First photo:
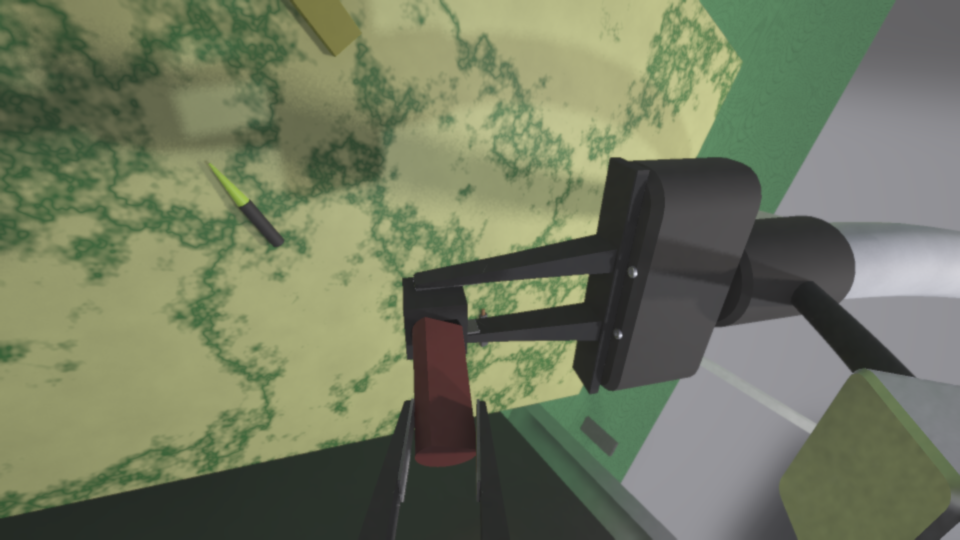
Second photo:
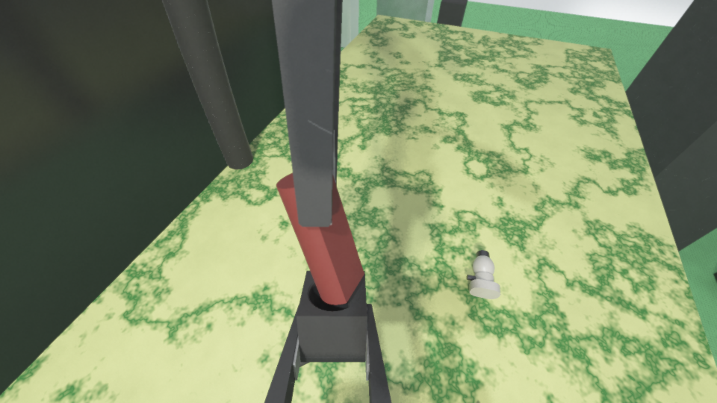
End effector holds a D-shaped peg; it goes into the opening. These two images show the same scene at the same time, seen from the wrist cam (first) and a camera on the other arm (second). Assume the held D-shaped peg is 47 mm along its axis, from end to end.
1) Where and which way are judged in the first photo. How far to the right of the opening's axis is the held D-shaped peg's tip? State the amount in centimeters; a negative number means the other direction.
0.1
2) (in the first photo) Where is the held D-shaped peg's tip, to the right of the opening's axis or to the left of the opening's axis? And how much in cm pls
0.1 cm right
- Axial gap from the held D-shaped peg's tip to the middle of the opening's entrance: 0.3 cm
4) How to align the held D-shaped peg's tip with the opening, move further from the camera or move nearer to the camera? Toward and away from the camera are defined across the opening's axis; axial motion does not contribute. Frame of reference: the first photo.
Further
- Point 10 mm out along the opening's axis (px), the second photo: [333, 270]
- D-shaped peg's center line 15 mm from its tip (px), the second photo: [332, 254]
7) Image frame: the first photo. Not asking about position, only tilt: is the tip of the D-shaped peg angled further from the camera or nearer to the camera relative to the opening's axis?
Nearer
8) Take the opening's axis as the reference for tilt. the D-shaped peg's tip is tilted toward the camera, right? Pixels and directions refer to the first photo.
yes
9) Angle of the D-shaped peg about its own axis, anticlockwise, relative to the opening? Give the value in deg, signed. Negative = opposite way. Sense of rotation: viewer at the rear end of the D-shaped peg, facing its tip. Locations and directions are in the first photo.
-27
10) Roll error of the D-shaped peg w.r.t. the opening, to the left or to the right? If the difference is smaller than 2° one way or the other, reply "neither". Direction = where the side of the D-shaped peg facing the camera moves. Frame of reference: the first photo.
Right
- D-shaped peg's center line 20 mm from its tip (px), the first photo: [440, 375]
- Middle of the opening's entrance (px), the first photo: [436, 333]
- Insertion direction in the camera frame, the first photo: [-0.18, -0.47, 0.86]
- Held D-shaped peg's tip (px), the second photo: [343, 285]
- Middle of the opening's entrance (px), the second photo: [334, 291]
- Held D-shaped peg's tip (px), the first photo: [437, 329]
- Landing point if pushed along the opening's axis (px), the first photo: [436, 325]
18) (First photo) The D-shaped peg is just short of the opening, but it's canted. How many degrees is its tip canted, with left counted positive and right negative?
-3°
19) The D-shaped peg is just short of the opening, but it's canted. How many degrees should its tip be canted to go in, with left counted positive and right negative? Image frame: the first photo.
+3°
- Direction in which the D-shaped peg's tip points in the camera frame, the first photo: [-0.13, -0.70, 0.71]
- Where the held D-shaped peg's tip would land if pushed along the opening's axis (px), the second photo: [343, 291]
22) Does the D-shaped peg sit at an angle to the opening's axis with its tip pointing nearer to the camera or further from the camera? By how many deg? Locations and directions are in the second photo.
3° nearer
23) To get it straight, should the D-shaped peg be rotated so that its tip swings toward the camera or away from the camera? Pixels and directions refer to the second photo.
Away from the camera
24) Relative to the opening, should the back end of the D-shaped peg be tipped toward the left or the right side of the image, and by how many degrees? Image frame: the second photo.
Toward the right side, 16 degrees
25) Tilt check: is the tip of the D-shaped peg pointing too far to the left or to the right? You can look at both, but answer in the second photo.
right
